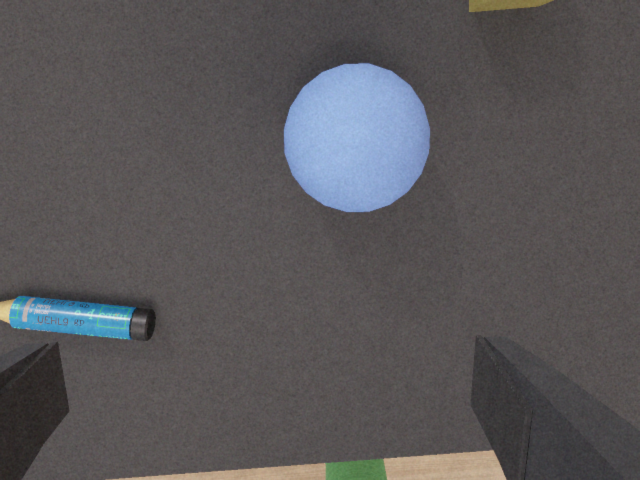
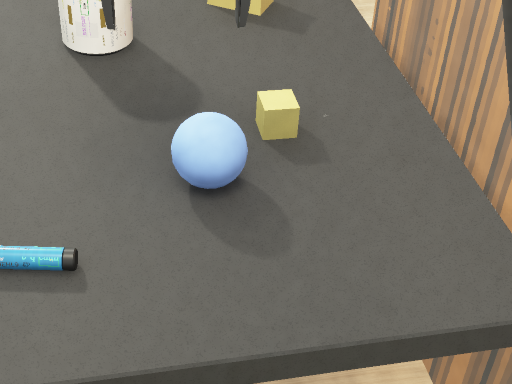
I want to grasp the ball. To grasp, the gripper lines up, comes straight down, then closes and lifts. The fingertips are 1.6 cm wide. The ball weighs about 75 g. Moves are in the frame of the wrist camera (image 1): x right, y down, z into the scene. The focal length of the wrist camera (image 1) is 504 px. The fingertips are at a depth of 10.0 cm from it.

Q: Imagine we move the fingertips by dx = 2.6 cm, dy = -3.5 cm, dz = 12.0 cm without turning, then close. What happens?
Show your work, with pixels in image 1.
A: Open fingertips: (262, 220) and (448, 218)
Their height above the table: 3.7 cm
Way in: clear.
The fingers overlap it by 1.1 cm from their tips.
They meet a corner or a slope.
That's too steep for friction to hold.
Answer: It slips out as the fingers close.
